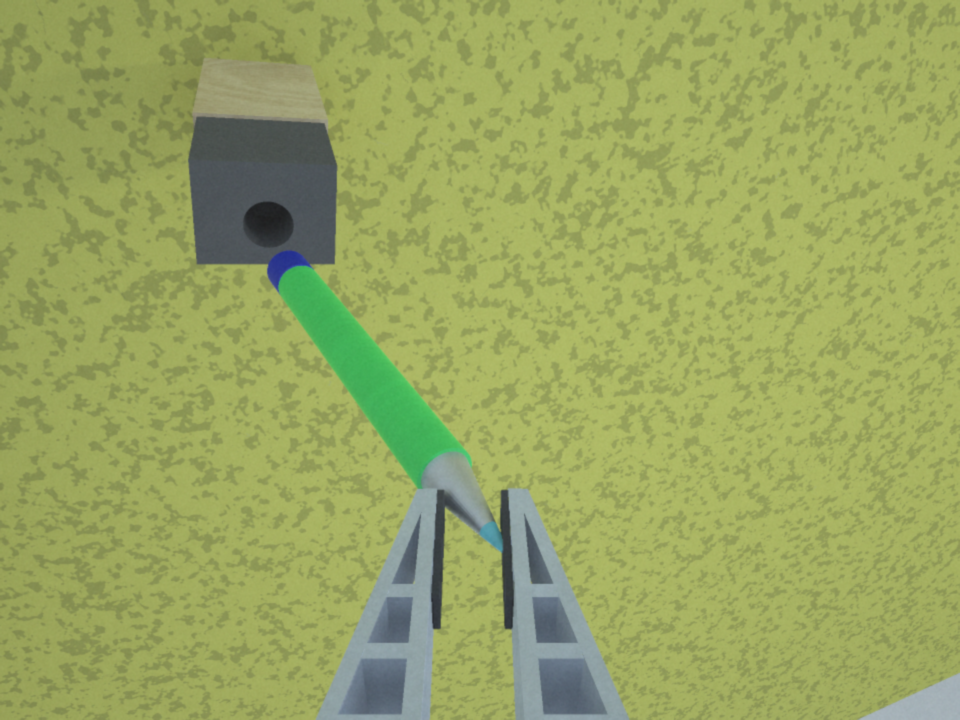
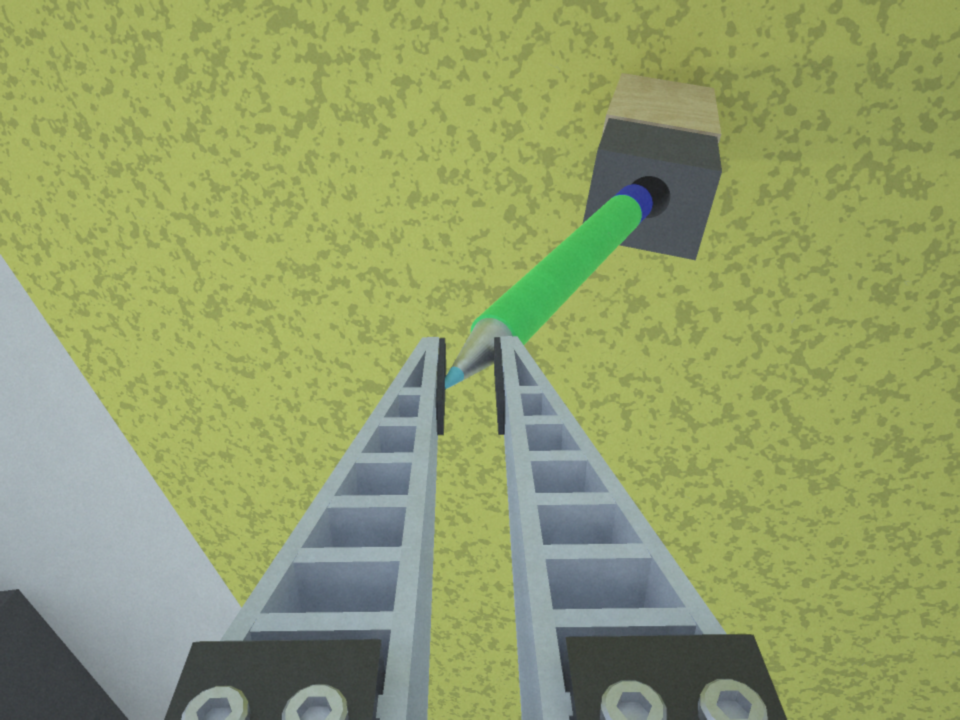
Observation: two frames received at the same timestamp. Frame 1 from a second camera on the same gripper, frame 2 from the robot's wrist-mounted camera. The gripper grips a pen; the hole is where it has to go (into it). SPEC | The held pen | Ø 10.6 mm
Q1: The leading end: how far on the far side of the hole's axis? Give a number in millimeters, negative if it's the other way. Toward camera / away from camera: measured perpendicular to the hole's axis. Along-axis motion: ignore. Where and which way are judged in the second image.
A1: -4.6

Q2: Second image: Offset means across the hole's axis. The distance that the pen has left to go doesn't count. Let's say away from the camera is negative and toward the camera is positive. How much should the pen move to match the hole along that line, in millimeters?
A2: -4.6 mm

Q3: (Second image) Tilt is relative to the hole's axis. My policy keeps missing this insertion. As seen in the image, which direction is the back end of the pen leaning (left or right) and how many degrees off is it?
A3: Left, 15 degrees

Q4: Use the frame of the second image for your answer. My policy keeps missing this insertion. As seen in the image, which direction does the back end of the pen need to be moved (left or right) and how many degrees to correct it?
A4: Right, 15 degrees

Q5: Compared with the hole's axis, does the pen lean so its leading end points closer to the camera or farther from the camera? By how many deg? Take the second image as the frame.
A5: closer, 1 deg

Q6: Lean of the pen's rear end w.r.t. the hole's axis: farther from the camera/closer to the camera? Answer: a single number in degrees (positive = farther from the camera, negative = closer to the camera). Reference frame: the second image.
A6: 1
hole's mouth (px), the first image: [268, 224]
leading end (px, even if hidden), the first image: [286, 268]
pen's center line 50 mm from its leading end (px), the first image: [358, 361]
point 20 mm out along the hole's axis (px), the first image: [270, 255]
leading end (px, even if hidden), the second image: [635, 201]
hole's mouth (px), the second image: [647, 197]
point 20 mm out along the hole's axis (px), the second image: [645, 219]
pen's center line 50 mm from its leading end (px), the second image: [569, 265]
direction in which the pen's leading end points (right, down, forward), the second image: [0.47, -0.46, 0.75]
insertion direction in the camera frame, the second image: [0.23, -0.51, 0.83]
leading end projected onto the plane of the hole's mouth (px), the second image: [638, 182]
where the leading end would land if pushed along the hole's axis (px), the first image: [283, 239]

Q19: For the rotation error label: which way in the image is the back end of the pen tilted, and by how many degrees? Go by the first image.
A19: Right, 15°

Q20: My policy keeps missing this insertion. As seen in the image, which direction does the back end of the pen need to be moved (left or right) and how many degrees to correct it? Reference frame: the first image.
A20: Left, 15 degrees

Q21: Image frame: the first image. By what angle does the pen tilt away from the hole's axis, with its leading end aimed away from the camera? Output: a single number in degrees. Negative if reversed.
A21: 1

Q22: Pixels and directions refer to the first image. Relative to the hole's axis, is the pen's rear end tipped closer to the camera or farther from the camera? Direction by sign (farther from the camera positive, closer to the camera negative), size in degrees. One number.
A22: -1
